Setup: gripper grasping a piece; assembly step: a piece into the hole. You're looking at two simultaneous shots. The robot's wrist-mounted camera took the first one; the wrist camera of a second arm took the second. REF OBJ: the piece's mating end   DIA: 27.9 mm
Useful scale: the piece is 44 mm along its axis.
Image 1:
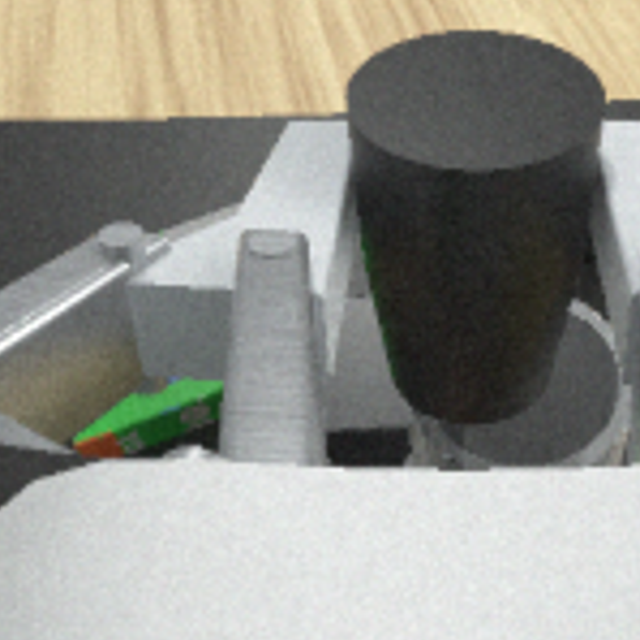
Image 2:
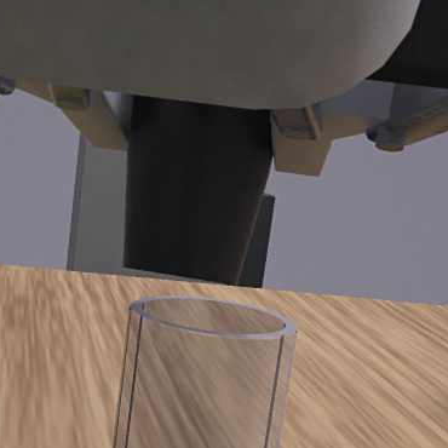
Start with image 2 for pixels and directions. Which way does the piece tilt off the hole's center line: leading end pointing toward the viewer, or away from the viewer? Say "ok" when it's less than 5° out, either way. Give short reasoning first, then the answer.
If it were straight, the piece would be seen about 80° from end-on
It's seen about 90° from end-on
Its upper end leans 90 - 80 = 10° away from the viewer, so its leading end points toward the viewer
Final answer: Toward
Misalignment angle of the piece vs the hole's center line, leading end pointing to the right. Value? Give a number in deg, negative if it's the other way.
-2
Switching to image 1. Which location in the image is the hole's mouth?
(522, 379)
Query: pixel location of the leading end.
(471, 363)
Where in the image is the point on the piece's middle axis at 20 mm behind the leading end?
(473, 256)
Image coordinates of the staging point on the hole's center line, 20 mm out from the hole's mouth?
(529, 299)
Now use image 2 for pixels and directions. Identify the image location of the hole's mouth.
(213, 314)
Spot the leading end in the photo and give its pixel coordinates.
(179, 276)
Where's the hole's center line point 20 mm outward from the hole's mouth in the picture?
(227, 214)
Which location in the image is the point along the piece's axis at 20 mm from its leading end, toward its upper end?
(196, 174)
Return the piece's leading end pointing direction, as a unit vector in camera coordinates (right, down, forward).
[-0.16, 0.99, 0.04]
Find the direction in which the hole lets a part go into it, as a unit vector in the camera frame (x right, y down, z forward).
[-0.12, 0.97, 0.22]
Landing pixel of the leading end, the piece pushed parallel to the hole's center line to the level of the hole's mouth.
(175, 310)
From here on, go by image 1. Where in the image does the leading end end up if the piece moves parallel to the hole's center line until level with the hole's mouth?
(470, 388)
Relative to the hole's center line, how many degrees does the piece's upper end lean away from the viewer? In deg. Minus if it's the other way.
11
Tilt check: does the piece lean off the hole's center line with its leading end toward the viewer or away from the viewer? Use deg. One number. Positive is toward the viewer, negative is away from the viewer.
11
